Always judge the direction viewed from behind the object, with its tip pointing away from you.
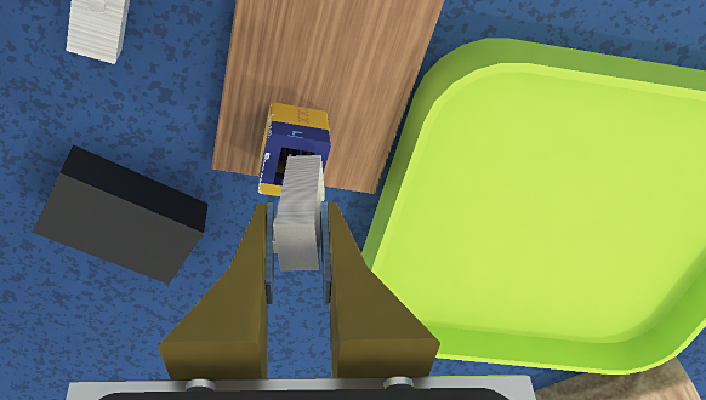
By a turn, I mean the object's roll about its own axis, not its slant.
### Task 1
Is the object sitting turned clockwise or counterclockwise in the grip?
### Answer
counterclockwise

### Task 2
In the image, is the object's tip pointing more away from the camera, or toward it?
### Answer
away
